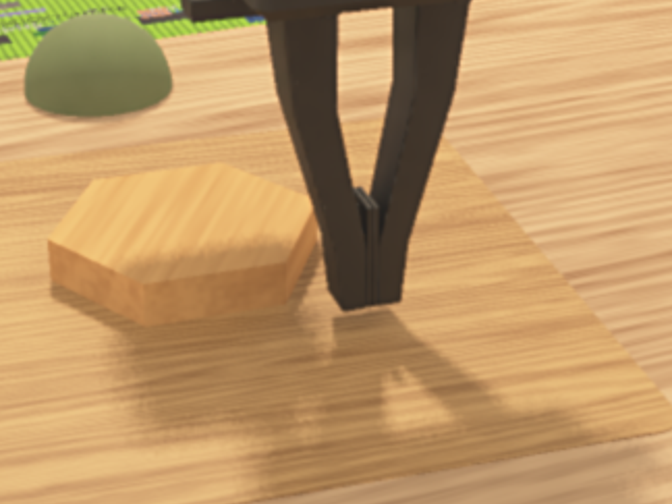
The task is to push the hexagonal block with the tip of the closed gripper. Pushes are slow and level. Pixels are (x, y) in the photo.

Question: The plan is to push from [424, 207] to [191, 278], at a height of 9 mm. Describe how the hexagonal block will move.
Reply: It slides, and turns clockwise by about 35° (seen from above).
